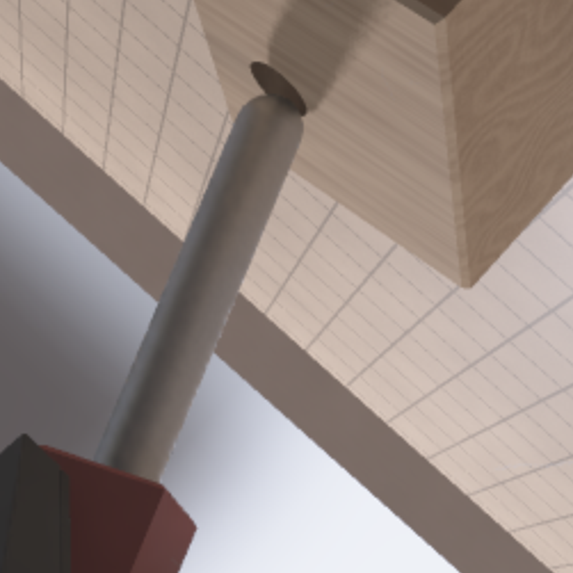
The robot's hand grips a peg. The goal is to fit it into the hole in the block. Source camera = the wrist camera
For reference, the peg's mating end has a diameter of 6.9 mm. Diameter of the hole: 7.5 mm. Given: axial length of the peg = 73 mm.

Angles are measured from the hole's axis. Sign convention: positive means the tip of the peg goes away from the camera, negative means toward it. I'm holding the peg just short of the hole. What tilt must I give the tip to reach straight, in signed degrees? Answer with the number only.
-6
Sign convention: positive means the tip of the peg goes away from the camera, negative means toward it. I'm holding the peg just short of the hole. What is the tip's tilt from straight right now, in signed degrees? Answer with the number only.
6
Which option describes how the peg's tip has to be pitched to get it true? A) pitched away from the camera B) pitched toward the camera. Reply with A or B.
B
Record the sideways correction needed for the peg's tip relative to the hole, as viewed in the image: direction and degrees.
Right, 19°
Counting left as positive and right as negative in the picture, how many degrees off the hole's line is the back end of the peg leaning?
-19°
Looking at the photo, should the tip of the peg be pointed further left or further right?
It should be pointed further right.
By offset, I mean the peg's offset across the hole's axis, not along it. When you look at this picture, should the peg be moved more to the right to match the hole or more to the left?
left
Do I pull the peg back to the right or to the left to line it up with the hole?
left
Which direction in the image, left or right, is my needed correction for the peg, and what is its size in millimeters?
Left, 1 mm
